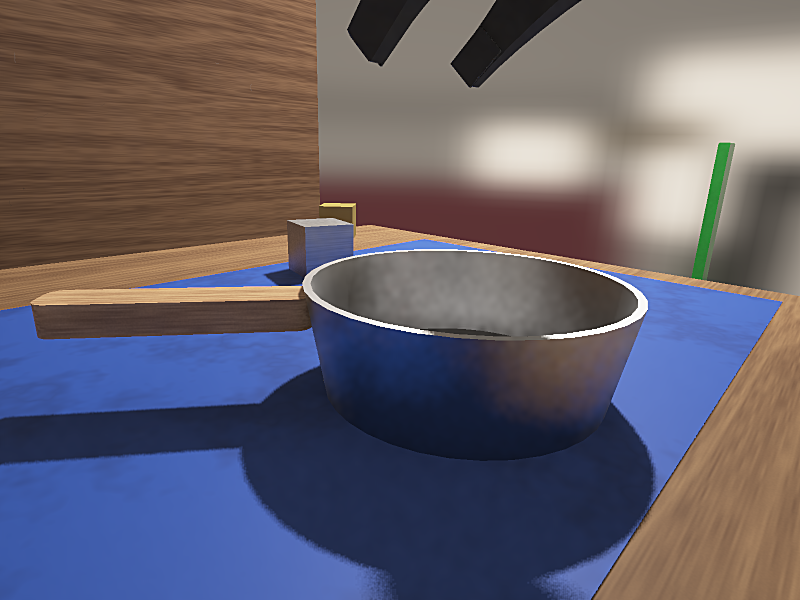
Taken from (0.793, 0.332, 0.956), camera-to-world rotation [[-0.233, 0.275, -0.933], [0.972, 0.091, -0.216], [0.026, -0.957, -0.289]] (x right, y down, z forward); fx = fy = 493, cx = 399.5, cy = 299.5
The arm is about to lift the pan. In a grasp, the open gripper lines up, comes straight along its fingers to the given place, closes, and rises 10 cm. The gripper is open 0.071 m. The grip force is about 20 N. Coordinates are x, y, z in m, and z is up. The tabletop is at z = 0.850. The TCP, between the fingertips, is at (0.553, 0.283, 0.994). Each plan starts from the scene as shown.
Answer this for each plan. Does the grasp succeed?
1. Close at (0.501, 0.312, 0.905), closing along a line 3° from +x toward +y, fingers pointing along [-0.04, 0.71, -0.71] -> No.
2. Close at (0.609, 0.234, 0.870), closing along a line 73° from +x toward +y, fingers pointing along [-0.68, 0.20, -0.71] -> No.
